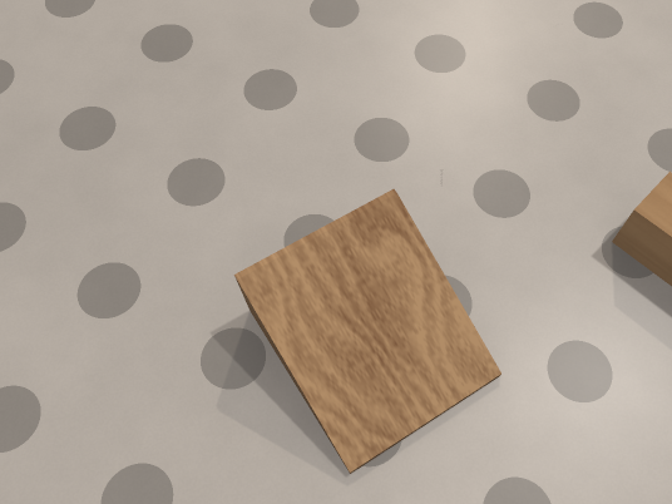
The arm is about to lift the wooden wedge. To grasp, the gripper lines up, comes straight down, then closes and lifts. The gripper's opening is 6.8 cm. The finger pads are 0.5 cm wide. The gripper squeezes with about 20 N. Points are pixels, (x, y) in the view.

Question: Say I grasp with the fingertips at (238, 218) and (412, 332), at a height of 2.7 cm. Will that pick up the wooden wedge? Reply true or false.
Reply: false
